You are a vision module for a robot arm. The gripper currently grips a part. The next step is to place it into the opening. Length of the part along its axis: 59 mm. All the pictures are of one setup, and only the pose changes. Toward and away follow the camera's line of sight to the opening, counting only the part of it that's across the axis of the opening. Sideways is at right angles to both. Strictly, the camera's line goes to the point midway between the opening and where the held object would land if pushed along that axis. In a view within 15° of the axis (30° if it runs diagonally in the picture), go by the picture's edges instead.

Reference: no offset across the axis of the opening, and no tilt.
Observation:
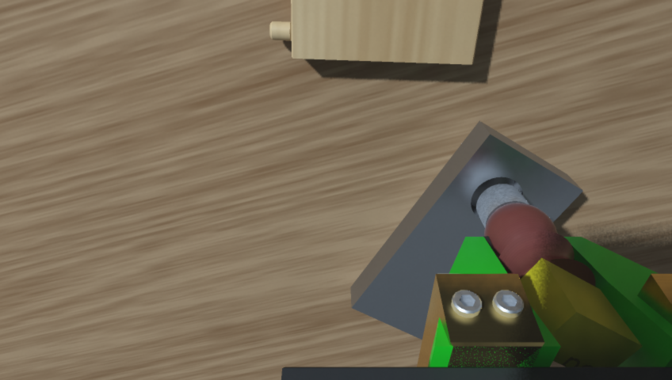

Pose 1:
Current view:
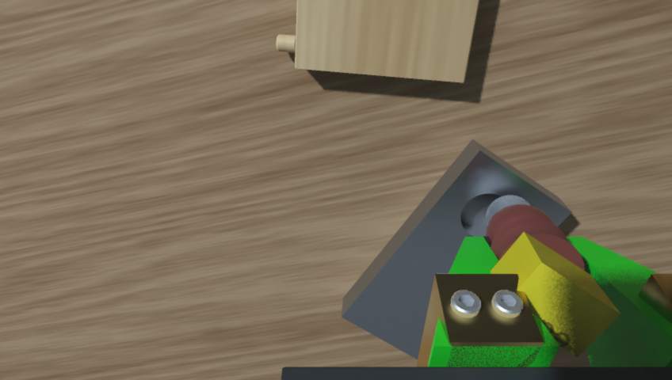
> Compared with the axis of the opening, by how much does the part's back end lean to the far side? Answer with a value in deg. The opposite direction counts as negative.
-10.5
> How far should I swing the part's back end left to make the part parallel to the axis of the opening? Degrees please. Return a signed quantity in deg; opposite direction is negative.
-1.3
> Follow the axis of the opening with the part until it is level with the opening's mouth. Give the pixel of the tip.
x=506, y=211

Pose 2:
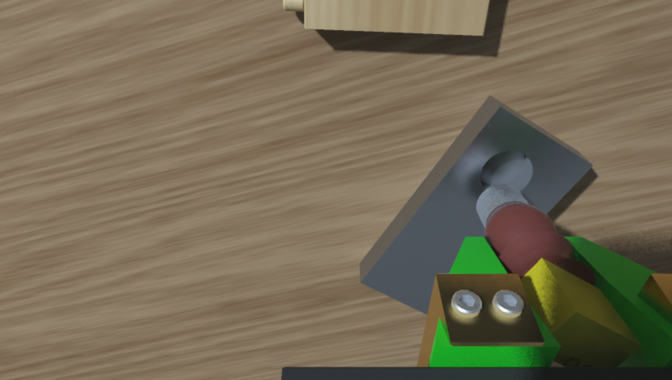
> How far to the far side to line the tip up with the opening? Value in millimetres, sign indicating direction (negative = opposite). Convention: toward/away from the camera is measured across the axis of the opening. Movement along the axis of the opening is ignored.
-3.8
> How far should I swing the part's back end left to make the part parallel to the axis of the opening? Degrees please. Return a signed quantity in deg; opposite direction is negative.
1.2
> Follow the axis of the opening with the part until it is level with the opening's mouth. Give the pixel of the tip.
x=493, y=192

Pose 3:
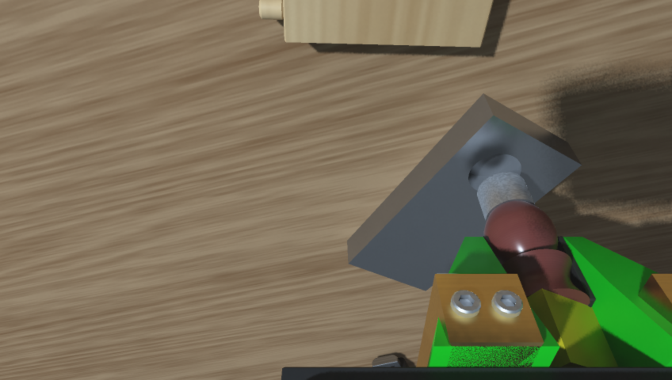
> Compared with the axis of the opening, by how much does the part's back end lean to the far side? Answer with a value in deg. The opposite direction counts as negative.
2.2
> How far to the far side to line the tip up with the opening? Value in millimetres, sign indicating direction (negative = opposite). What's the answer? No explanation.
0.3
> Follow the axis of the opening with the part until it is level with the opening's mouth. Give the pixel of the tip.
x=494, y=173

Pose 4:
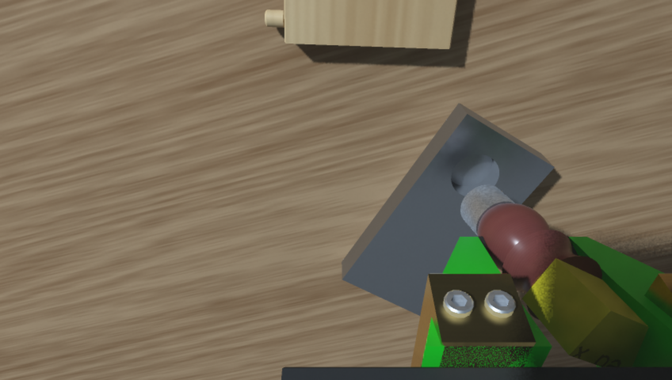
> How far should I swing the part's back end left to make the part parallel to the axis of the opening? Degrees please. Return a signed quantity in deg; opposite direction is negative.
10.1
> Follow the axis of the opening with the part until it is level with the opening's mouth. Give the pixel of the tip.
x=467, y=179

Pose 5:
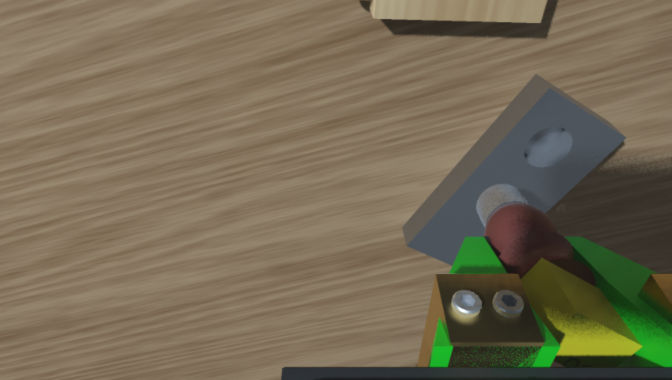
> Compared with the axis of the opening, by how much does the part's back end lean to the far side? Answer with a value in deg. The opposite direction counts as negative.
-7.7
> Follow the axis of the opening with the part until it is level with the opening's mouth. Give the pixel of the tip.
x=477, y=162

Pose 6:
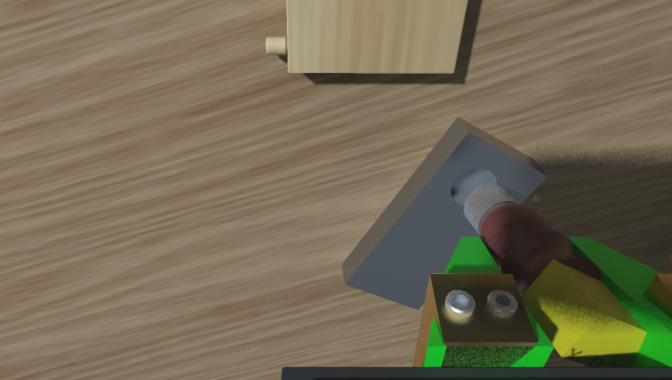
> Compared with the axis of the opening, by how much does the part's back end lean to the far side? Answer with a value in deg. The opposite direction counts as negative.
-3.7
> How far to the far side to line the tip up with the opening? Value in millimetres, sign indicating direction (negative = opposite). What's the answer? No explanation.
8.5
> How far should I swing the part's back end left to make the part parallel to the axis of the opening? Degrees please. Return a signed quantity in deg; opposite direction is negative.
7.1
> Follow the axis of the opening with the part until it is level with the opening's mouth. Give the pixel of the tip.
x=465, y=170

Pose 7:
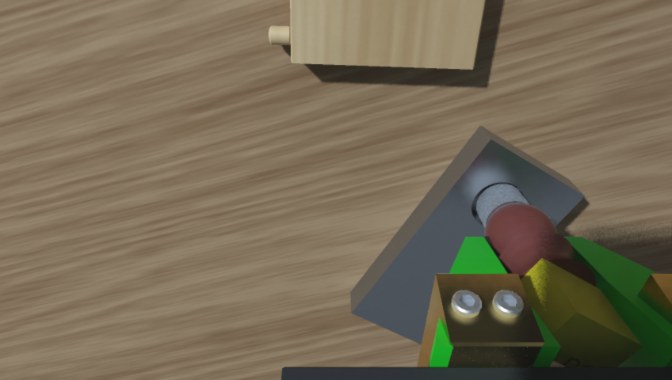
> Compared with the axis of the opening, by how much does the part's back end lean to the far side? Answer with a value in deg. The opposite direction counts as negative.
0.1
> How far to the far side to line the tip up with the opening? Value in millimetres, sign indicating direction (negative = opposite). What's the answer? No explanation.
0.7
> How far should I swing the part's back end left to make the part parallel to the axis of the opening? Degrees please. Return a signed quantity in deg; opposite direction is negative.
0.1
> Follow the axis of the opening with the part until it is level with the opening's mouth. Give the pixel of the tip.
x=498, y=202
